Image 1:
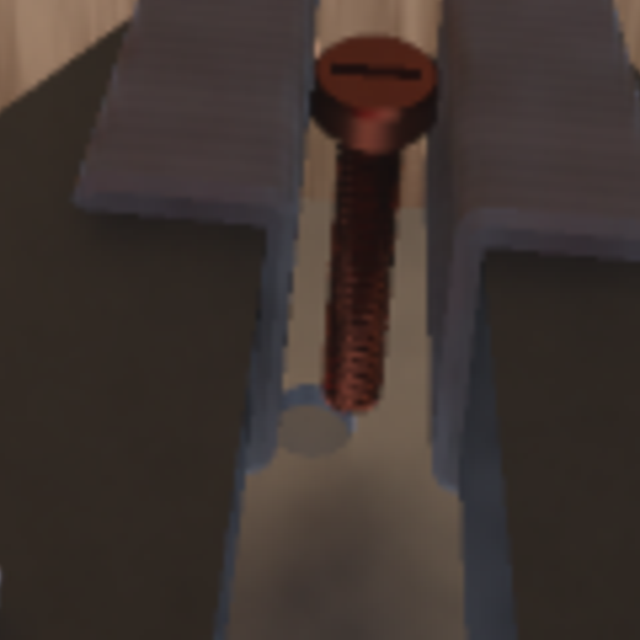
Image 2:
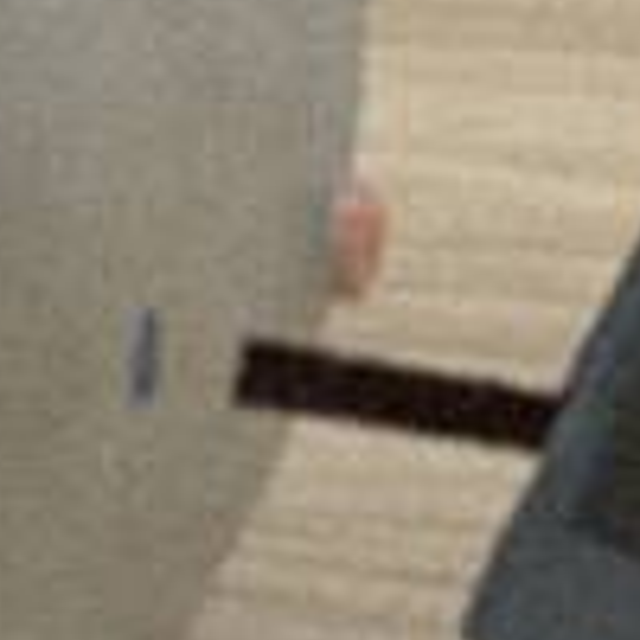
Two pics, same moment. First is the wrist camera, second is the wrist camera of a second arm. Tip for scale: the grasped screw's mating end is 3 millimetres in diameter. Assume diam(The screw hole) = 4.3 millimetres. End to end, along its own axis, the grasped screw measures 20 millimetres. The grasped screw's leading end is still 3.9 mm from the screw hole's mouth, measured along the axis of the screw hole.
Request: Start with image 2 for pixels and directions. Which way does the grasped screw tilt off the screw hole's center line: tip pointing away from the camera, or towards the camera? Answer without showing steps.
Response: towards
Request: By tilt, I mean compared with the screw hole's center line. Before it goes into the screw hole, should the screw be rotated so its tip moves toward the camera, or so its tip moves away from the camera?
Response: It should be rotated so its tip moves away from the camera.
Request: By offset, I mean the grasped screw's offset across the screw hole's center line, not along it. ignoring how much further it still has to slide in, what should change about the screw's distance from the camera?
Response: make it farther
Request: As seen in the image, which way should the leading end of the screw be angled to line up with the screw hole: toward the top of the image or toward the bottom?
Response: bottom
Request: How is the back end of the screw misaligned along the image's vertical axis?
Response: Tilted down
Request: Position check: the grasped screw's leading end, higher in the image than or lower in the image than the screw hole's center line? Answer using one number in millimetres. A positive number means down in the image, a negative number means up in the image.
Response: 0
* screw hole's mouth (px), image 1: [310, 420]
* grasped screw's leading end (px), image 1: [351, 392]
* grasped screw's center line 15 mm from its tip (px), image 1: [369, 154]
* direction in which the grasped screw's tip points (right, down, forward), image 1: [-0.05, 0.85, 0.52]
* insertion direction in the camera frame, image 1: [-0.06, 0.81, 0.59]
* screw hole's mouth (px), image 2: [145, 367]
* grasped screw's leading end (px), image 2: [239, 369]
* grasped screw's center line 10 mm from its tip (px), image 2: [518, 419]
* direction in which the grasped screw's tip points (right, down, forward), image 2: [-0.96, -0.17, 0.22]
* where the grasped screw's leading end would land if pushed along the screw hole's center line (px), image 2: [132, 357]
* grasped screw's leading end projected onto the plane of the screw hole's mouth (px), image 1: [345, 444]
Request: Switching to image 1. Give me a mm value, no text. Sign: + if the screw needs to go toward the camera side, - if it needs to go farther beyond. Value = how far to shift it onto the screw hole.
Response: -1
